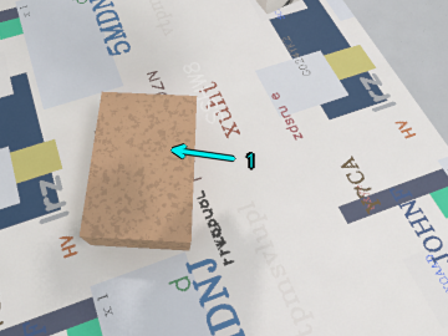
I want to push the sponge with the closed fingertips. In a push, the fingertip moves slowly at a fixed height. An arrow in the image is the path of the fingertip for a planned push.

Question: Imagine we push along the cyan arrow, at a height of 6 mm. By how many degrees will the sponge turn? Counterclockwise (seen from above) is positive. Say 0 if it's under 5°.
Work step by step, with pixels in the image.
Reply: The push goes from (233, 158) to (173, 150).
In the image, it goes mostly left.
The center of mass is at (144, 169). Projected to the push's height, it's at (145, 174).
The push's line passes above the center of mass.
Pushing left, above the center of mass, turns it counterclockwise.
Answer: 26
